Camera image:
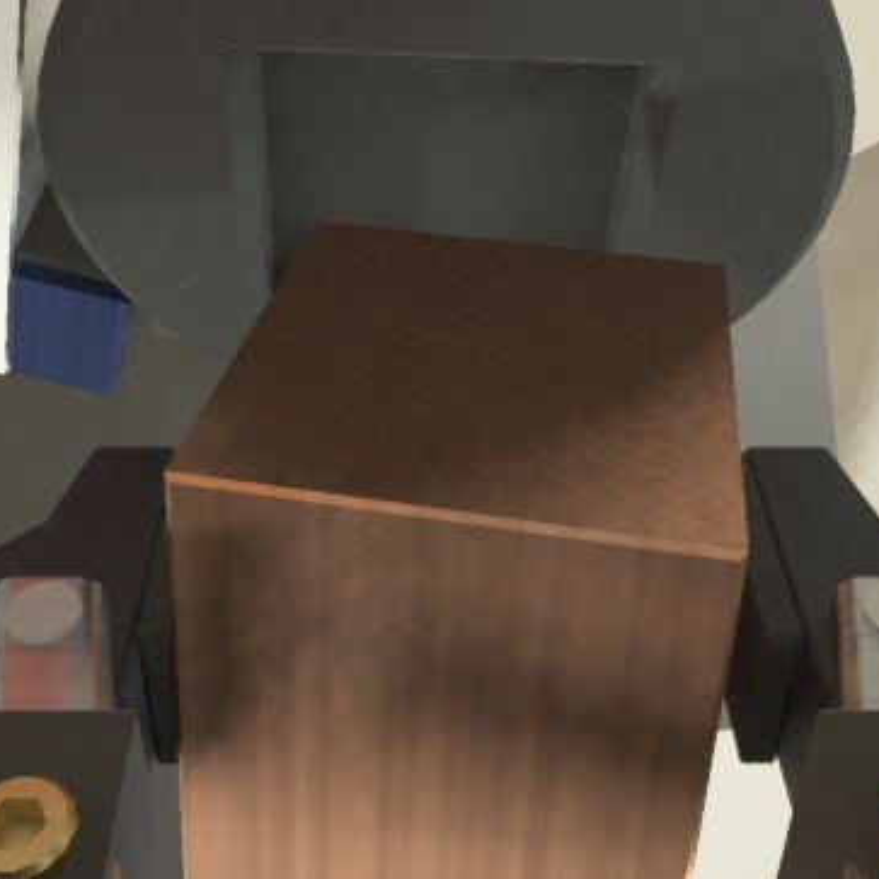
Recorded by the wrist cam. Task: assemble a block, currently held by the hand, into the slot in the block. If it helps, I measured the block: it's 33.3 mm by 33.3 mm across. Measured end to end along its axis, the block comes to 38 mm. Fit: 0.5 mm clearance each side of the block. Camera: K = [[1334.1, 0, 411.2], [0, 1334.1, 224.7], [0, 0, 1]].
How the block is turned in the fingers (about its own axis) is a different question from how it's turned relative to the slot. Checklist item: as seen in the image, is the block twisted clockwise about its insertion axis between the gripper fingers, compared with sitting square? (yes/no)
Yes

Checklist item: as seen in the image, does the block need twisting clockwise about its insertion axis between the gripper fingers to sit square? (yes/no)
No

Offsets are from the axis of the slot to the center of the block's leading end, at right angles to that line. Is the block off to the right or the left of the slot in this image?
The right

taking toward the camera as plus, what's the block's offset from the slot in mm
-6 mm

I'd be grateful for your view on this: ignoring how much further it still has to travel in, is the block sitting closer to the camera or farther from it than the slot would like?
farther

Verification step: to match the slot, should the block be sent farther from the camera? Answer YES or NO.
NO

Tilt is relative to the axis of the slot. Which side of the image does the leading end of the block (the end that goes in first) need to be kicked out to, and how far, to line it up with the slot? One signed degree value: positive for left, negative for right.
8°

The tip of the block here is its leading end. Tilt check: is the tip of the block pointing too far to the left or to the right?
right

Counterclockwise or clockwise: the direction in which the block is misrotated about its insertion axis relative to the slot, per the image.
counterclockwise

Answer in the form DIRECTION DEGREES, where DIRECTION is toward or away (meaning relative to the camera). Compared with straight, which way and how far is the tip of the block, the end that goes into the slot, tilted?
away 23

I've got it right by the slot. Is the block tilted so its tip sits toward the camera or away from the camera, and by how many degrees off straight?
Tip away from the camera, 23°

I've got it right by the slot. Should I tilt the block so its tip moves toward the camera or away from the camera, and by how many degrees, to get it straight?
Tip toward the camera, 23°
